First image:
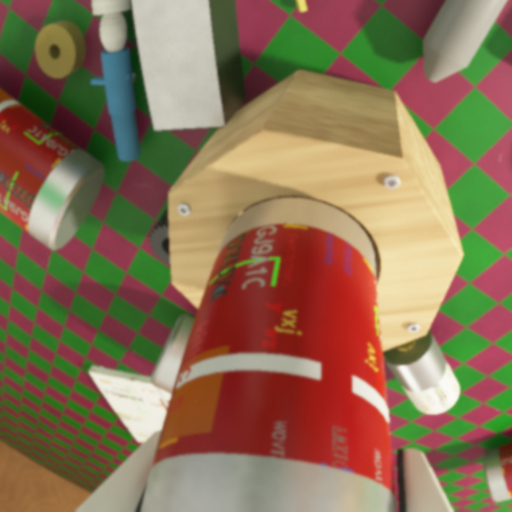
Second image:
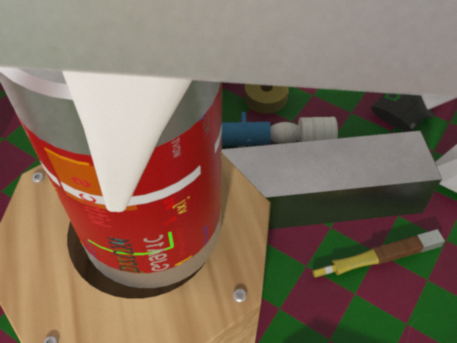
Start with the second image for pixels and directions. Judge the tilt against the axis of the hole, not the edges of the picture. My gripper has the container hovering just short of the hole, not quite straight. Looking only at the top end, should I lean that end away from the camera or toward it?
Away from the camera.

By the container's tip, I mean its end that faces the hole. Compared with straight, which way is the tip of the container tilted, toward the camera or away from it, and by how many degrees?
Away from the camera, 3°

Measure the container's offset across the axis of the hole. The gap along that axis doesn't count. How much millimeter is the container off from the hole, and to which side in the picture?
4.2 mm to the right

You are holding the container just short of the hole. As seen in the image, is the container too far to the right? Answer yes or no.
Yes
